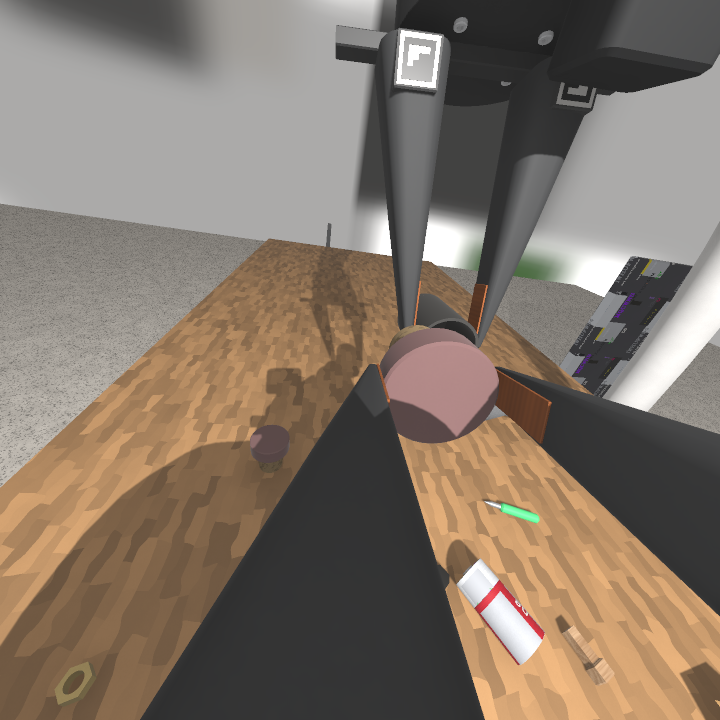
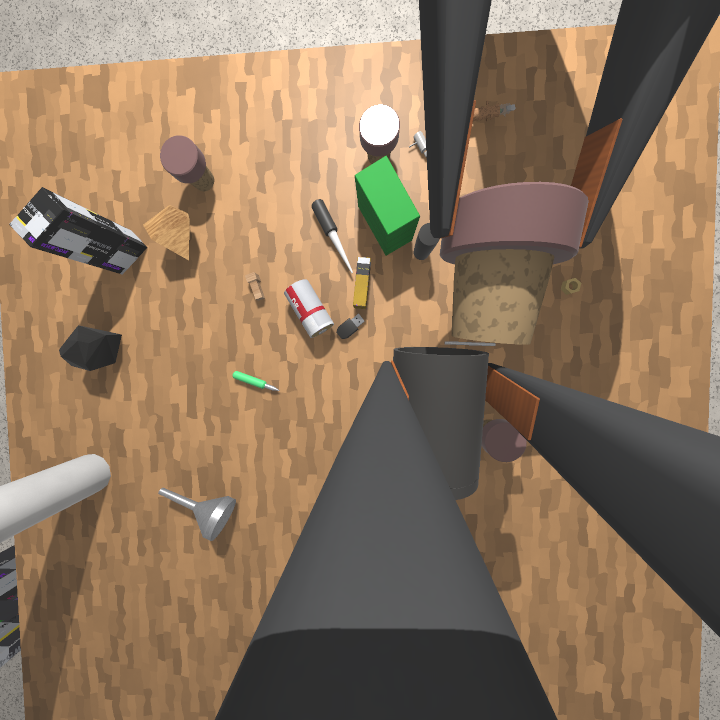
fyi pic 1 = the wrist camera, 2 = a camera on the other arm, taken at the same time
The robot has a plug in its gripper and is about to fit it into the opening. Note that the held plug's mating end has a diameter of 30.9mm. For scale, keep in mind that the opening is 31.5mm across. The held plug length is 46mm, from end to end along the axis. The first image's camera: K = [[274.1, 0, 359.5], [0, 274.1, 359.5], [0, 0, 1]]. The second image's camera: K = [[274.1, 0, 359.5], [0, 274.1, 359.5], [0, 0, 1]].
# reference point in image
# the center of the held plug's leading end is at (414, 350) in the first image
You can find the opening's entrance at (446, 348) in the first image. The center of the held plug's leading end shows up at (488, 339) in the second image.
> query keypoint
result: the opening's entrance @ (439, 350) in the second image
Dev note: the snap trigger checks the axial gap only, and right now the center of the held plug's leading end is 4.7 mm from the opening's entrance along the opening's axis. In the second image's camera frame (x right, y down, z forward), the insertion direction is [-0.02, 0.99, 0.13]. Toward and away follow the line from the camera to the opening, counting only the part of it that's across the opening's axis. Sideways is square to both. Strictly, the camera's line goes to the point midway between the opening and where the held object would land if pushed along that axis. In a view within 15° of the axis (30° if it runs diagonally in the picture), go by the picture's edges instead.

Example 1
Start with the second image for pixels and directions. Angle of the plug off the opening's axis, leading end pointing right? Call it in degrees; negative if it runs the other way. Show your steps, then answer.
Leading end at (488, 339)
30 mm back along its center line: (502, 256)
If it were straight, that would be at (495, 256)
The difference has a component of 6.2 px right
At about 3.08 px/mm, that's 6.2 / 3.08 = 2.0 mm
Its back end leans asin(2.0 / 30) = 4° that way, so its leading end points left
Answer: -4

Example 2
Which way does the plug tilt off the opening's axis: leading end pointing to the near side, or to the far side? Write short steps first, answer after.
Leading end at (488, 339)
30 mm back along its center line: (502, 256)
If it were straight, that would be at (495, 256)
The difference has a component of 0.7 px to the near side
At about 0.73 px/mm, that's 0.7 / 0.73 = 1.0 mm
Its back end leans asin(1.0 / 30) = 2° that way, so its leading end points to the far side
Answer: Far side
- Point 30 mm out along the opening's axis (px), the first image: (469, 378)
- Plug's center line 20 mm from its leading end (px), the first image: (423, 367)
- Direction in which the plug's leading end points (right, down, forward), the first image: [-0.02, -0.41, 0.91]
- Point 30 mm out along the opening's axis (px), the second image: (443, 269)
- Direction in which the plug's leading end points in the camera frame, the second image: [-0.07, 0.98, 0.18]
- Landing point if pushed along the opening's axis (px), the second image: (487, 351)
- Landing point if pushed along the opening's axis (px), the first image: (412, 346)

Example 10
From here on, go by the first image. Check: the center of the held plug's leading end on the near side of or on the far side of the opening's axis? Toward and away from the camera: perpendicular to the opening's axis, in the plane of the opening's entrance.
Near side

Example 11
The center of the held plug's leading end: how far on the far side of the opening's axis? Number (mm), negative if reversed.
-12.3

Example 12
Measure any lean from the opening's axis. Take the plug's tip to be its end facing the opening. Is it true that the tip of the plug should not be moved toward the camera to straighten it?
No

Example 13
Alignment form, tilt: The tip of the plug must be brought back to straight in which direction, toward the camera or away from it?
The tip must be brought back 4° toward the camera.

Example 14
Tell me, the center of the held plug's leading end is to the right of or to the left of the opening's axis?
Left
